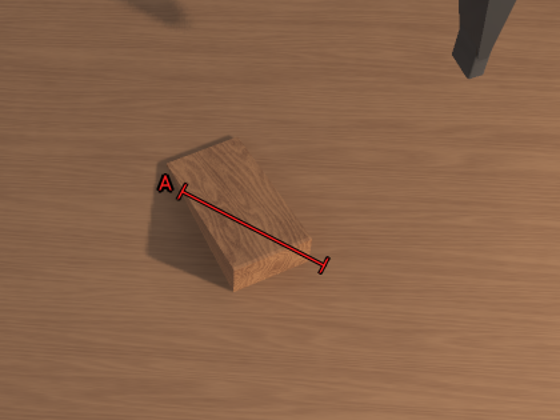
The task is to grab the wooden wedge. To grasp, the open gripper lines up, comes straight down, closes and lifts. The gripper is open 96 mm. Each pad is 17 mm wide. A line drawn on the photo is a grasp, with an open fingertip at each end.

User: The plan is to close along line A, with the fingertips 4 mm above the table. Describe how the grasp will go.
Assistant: A finger hits the wooden wedge on the way in.
